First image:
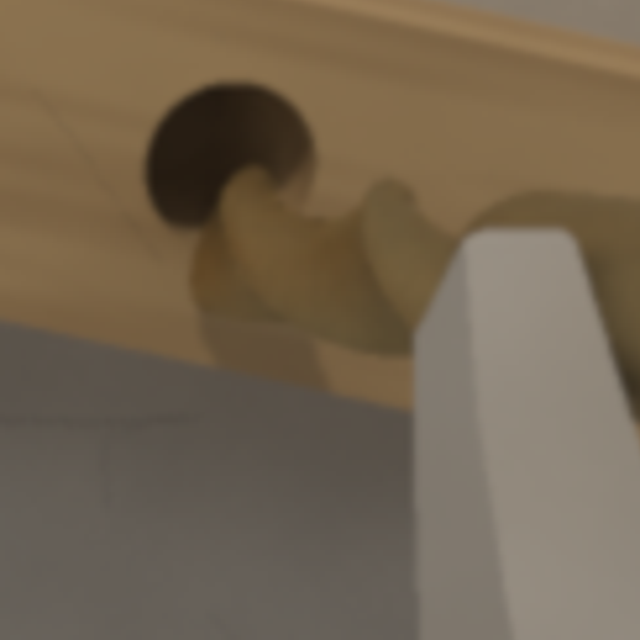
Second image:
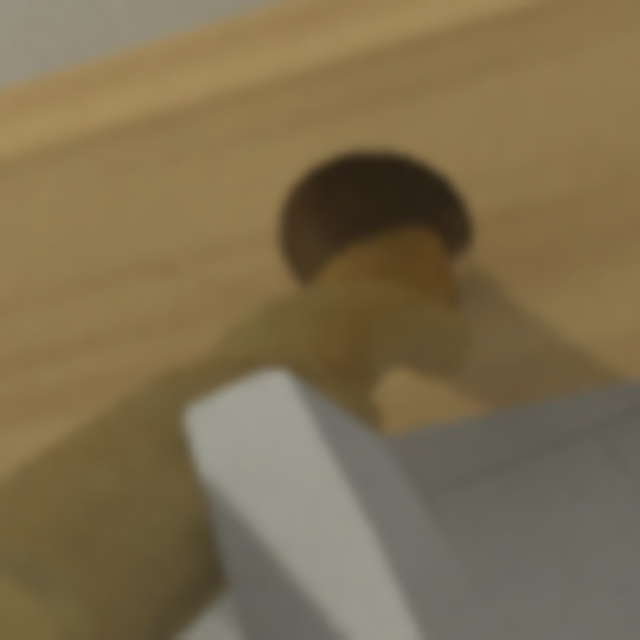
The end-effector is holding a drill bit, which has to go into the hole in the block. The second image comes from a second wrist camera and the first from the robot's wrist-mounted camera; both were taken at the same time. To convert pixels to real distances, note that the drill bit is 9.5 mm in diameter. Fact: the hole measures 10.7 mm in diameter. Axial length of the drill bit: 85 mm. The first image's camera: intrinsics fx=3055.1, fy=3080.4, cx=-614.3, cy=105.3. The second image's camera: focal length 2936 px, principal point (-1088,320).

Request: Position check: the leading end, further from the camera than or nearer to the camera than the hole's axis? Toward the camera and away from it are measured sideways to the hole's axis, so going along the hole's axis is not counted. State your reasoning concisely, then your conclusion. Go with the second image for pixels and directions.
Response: The second image: leading end at (418,300), hole at (373,234)
The first image: leading end at (234,241), hole at (230,166)
Let g be the gap along the axis, d the offset away from the second image's camera, and s the offset to the right in the second image
s ≈ 3.5 mm
In the second image it looks 2.9 mm out along the axis: 0.34 g + 0.94 d - 0.03 s = 2.9
In the first image it looks 3.1 mm out along the axis: 0.34 g - 0.17 d + 0.93 s = 3.1
Solving: g = 1.0 mm, d = 2.8 mm
=> further
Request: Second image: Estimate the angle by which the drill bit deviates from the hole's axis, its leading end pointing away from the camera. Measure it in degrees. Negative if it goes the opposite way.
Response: 8
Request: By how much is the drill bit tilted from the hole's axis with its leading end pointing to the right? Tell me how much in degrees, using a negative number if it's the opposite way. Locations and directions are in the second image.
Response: 7
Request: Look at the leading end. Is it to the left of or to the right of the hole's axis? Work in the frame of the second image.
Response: right
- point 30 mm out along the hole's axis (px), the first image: (386,291)
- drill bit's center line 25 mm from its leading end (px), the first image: (374,265)
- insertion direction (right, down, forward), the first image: [0.00, -0.20, 0.98]
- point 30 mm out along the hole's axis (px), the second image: (299,416)
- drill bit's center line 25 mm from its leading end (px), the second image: (323,374)
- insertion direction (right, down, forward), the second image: [0.52, -0.34, 0.78]
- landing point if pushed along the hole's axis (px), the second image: (420,294)
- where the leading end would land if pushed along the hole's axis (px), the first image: (230,237)
